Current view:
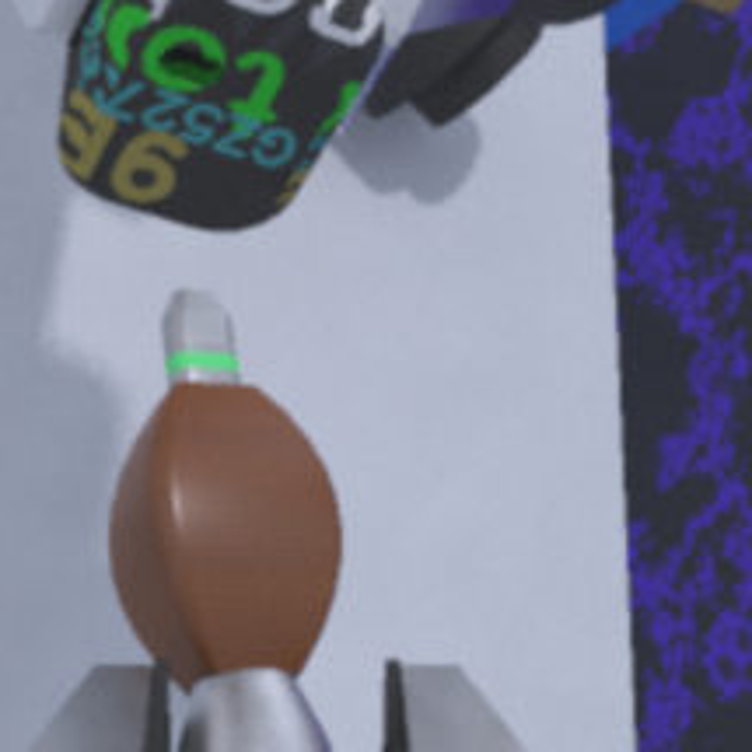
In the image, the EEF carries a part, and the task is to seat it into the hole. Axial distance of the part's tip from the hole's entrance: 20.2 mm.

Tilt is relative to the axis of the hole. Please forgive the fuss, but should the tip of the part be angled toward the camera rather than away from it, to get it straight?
No

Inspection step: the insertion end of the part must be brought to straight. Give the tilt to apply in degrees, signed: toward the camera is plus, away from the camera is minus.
-16°

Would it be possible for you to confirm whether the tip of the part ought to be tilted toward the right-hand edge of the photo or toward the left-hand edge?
It ought to be tilted toward the right-hand edge.

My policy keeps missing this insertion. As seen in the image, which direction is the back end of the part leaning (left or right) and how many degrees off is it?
Right, 8 degrees

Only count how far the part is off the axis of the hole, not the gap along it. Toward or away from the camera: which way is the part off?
Away from the camera

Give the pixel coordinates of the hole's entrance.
(191,67)

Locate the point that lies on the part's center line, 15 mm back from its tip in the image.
(224,537)

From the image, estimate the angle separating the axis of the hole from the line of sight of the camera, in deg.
38

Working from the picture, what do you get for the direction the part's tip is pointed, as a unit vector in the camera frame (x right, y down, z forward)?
[-0.15, -0.75, 0.64]

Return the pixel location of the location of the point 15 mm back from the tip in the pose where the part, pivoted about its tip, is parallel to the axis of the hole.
(188,499)

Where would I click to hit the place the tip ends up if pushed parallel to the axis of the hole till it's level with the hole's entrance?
(197,84)
